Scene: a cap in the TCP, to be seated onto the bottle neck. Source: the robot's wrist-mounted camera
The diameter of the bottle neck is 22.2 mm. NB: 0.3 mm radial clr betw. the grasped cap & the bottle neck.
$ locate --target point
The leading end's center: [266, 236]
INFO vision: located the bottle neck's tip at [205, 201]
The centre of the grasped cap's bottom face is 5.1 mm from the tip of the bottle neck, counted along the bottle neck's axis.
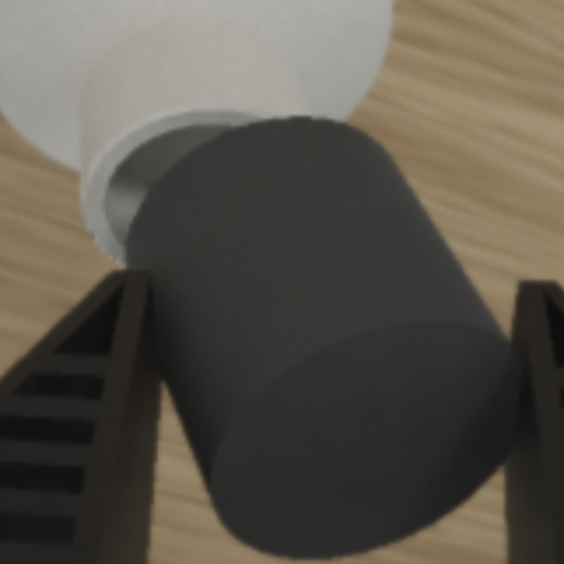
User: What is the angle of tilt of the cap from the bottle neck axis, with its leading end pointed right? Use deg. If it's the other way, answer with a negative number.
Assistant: -12
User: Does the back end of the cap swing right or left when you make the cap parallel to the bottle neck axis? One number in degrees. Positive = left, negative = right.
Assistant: 12
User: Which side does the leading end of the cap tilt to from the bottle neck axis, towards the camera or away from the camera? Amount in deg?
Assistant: 2° away
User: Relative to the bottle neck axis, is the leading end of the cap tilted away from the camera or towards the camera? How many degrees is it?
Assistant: 2° away
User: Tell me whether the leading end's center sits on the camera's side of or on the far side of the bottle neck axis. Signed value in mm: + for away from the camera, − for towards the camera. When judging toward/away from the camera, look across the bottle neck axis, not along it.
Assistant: 0.4
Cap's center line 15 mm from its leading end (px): [324, 351]
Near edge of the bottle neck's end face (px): [190, 111]
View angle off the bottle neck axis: 43°
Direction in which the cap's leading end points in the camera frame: [-0.34, -0.51, 0.79]
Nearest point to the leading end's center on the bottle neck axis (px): [210, 241]
